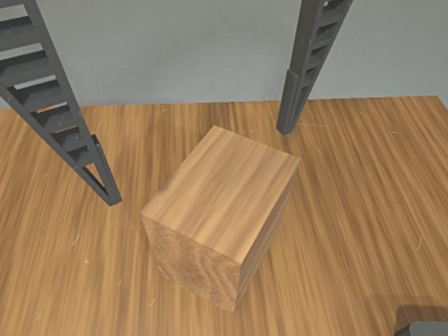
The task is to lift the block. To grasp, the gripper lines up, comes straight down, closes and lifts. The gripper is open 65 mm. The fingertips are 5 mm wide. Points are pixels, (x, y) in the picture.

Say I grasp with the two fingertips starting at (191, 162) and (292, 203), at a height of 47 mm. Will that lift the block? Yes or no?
Yes
